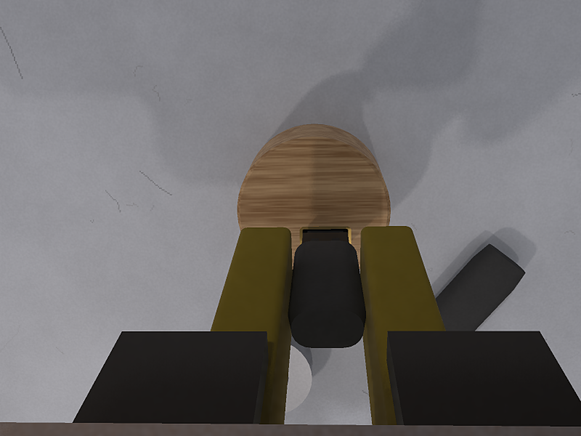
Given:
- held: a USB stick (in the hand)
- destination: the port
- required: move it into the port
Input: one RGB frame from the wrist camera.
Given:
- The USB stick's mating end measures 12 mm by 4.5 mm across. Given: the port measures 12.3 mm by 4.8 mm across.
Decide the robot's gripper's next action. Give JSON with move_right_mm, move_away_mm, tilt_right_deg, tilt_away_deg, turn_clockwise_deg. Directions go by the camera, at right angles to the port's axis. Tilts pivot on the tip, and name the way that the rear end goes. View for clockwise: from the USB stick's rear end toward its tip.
{"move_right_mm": 0.0, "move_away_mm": 0.0, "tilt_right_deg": 0, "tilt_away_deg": 0, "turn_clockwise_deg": 0}
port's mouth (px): (325, 237)
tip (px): (325, 240)
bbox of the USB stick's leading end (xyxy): [302, 231, 347, 248]
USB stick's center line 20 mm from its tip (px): (325, 269)
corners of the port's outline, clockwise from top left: (302, 229), (348, 228), (348, 245), (302, 246)
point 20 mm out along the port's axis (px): (325, 265)
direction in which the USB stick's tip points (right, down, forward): [0.04, -0.30, 0.95]
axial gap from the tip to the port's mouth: 2 mm
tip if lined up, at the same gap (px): (325, 240)
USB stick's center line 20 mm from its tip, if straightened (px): (325, 269)
